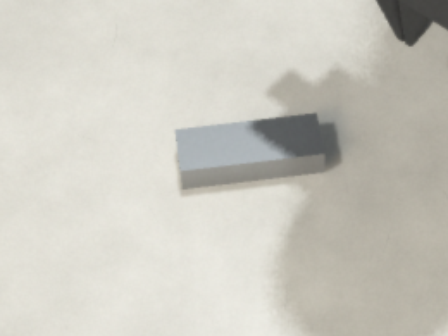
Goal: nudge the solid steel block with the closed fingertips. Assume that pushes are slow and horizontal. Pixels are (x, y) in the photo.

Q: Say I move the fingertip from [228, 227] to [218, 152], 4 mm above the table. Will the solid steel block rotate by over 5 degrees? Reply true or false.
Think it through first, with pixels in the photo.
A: In the photo, it goes mostly up.
The center of mass is at [249, 151].
The push's line passes left of the center of mass.
Pushing up, left of the center of mass, turns it clockwise.
Answer: true
